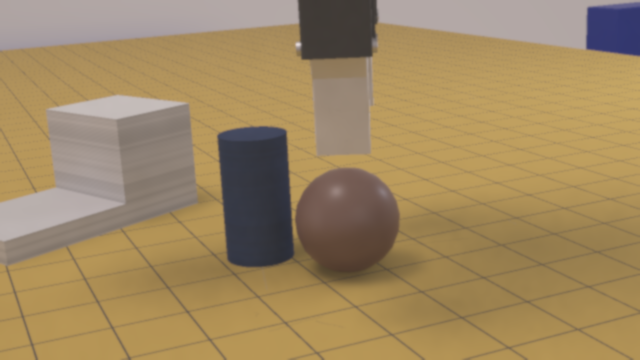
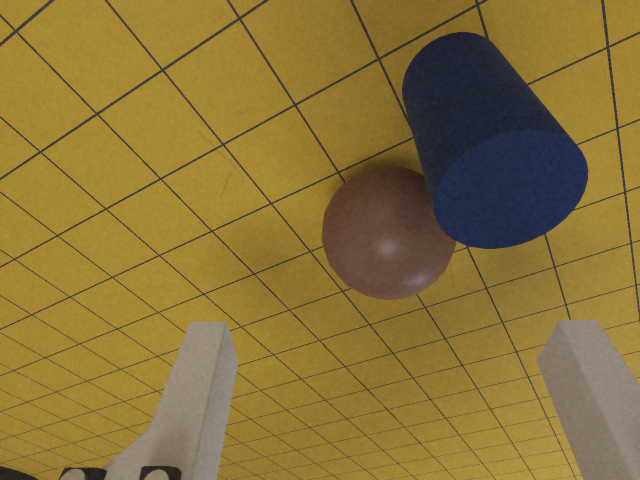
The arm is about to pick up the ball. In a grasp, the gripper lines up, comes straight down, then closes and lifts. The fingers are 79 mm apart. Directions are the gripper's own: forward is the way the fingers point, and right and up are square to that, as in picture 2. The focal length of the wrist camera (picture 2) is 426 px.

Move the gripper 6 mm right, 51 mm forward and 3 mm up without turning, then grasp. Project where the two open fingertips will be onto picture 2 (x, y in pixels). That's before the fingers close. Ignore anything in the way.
(273, 210) and (510, 207)

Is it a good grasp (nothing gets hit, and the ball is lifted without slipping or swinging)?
Yes

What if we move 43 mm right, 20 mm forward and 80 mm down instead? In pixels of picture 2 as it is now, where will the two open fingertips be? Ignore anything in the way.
(378, 412) and (574, 413)

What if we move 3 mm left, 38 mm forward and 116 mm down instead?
(280, 408) and (437, 409)
